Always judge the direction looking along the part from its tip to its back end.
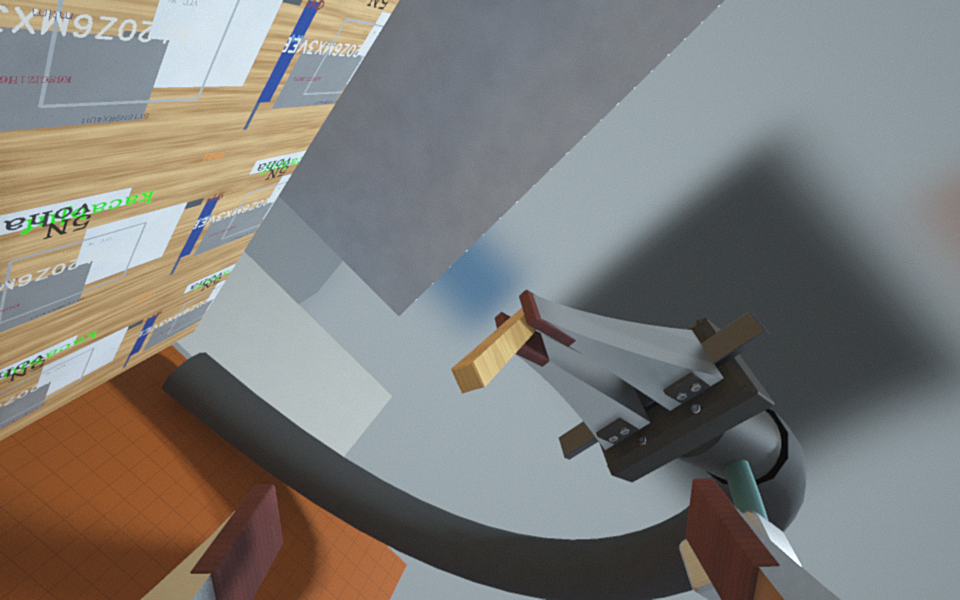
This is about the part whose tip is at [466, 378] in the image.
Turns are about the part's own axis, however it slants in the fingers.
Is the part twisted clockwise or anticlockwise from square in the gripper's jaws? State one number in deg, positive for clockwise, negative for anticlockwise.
20

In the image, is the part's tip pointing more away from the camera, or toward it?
toward

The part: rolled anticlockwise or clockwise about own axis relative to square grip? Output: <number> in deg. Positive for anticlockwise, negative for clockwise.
-20
